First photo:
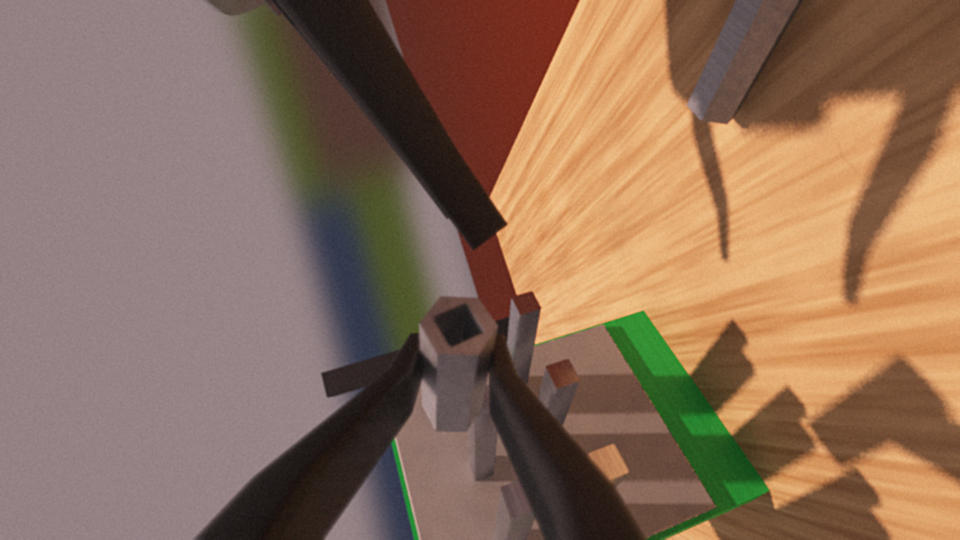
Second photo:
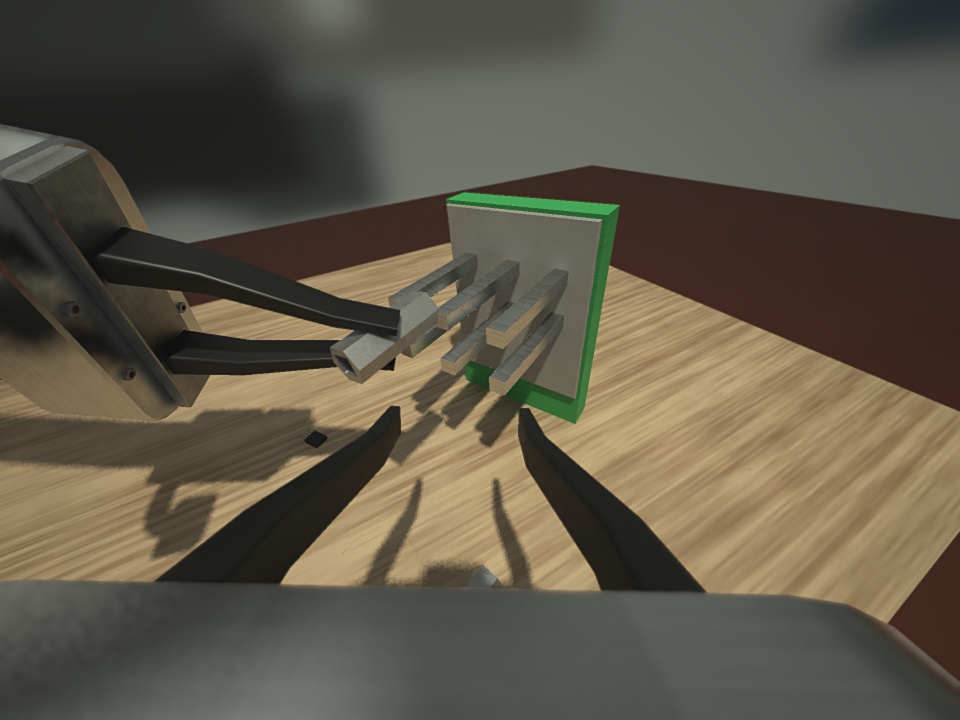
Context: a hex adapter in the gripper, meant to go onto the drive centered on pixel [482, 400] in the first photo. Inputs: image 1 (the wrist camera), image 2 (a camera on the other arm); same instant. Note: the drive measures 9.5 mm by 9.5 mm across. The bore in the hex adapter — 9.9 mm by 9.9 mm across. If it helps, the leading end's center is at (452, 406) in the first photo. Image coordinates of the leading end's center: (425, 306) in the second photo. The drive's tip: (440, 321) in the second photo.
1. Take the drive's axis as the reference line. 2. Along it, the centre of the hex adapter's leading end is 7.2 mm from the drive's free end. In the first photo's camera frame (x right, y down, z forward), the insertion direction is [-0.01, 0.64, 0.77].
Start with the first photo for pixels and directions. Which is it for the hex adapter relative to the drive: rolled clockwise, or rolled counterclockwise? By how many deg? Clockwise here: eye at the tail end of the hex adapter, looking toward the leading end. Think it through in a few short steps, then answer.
Across its leading end, its midline runs from (428, 418) to (474, 395)
Matched to the drive, that would run from (427, 414) to (476, 399)
So it's rolled about 11° counterclockwise
Answer: Counterclockwise, 11 degrees
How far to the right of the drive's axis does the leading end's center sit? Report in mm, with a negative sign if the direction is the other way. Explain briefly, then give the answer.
Leading end at (452, 406), drive at (482, 400)
Gap along the axis ≈ 7.2 mm
Pushed straight on, it lands at (452, 415)
Its miss has a component of 30.5 px left
Scale that way ≈ 2.93 px/mm
Offset = 30.5 / 2.93 = 10.4 mm
Answer: -10.4
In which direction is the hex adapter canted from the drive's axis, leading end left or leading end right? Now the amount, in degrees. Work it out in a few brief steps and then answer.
Leading end at (452, 406)
30 mm back along its center line: (455, 361)
If it were straight, that would be at (447, 361)
The difference has a component of 8.1 px right
At about 3.62 px/mm, that's 8.1 / 3.62 = 2.2 mm
Its tail end leans asin(2.2 / 30) = 4° that way, so its leading end points left
Answer: Left, 4 degrees
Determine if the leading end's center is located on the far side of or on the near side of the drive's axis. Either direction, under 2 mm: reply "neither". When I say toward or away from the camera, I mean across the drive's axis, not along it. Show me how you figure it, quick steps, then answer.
The first photo: leading end at (452, 406), drive at (482, 400)
The second photo: leading end at (425, 306), drive at (440, 321)
Let g be the gap along the axis, d the offset away from the first photo's camera, and s the offset to the right in the first photo
s ≈ -10.4 mm
In the first photo it looks -2.4 mm out along the axis: 0.41 g + 0.91 d + 0.07 s = -2.4
In the second photo it looks 1.9 mm out along the axis: 0.78 g - 0.34 d + 0.52 s = 1.9
Solving: g = 7.2 mm, d = -5.1 mm
Answer: Near side
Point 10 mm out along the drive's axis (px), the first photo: (483, 387)
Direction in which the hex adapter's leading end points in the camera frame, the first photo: [-0.08, 0.64, 0.76]
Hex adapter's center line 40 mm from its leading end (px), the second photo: (362, 353)
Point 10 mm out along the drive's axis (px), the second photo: (428, 330)
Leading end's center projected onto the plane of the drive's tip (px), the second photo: (434, 300)
